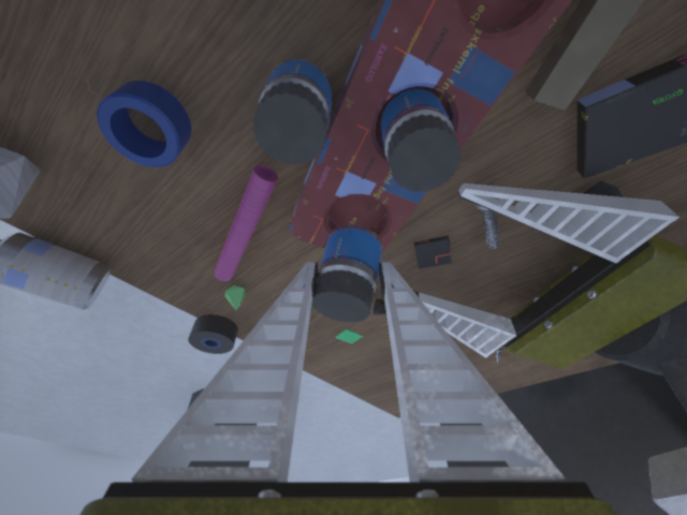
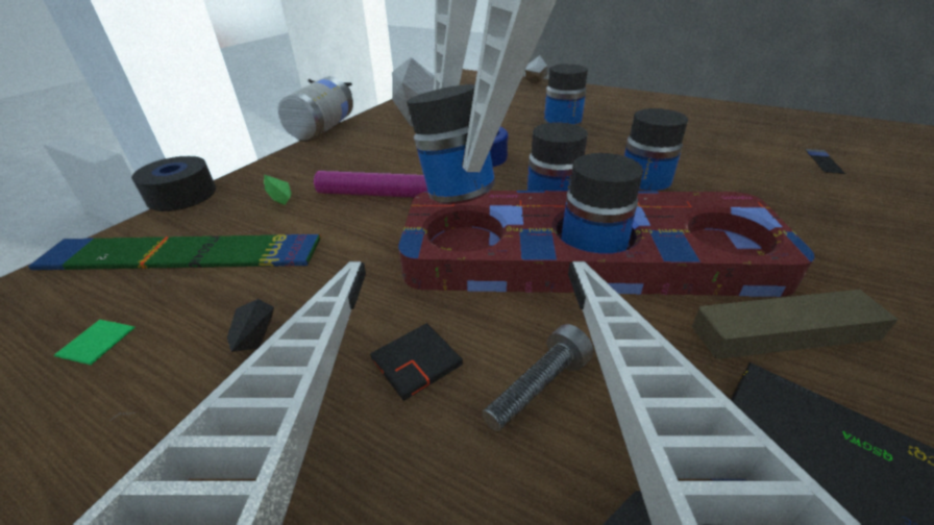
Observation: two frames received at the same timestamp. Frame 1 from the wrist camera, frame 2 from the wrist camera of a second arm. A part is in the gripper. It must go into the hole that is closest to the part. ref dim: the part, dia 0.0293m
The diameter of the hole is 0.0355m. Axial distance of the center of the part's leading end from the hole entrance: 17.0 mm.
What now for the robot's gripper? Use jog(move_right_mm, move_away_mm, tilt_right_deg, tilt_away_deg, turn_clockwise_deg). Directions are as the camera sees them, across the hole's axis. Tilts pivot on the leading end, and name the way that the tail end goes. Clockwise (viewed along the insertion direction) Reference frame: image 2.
jog(0.4, -1.3, 10, -8, 0)
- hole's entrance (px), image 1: (357, 221)
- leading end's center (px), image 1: (355, 241)
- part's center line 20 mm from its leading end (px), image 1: (349, 270)
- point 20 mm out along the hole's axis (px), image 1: (358, 245)
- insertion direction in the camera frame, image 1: [0.00, -0.72, 0.69]
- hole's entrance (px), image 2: (464, 226)
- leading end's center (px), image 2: (462, 192)
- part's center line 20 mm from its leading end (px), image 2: (453, 147)
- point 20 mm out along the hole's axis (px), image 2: (463, 187)
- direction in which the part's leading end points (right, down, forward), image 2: [0.20, 0.85, 0.49]
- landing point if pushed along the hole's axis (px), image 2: (463, 225)
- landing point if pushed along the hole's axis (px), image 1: (355, 221)
